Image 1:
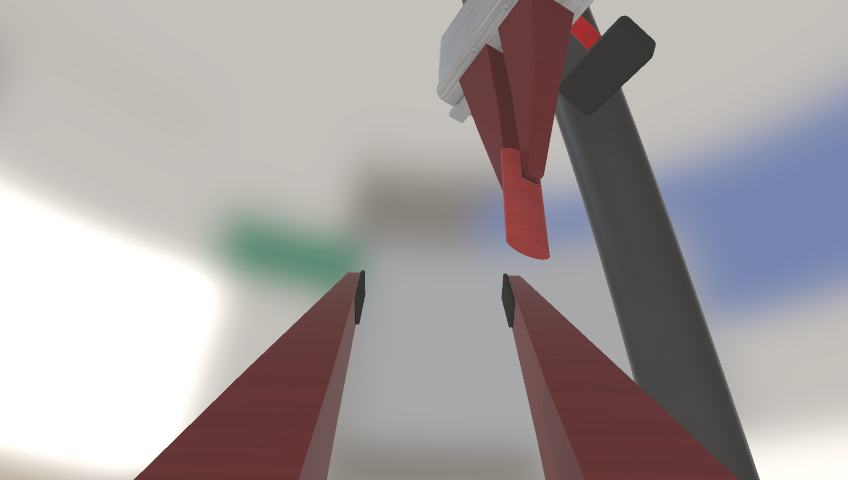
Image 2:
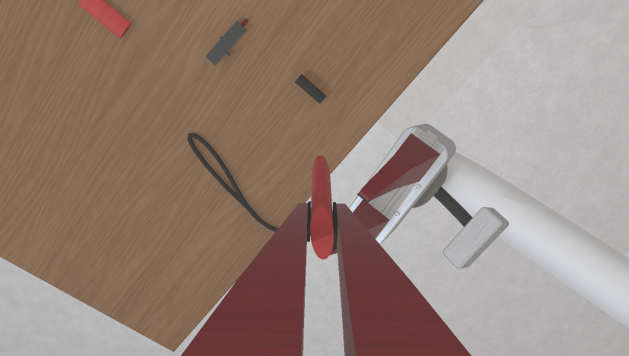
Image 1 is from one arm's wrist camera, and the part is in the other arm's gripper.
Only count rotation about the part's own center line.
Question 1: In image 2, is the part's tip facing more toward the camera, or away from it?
away
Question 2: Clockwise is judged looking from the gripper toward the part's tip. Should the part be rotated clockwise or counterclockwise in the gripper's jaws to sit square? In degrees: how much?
clockwise, 4 degrees
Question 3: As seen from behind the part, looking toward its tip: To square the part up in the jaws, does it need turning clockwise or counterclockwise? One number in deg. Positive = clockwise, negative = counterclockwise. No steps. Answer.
4
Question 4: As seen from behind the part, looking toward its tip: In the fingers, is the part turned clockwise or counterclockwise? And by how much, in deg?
counterclockwise, 4 degrees
